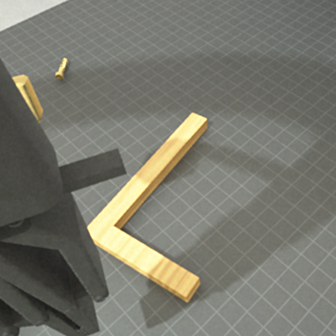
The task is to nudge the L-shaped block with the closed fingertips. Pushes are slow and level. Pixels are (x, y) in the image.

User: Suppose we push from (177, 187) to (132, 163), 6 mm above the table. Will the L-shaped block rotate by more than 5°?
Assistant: Yes.
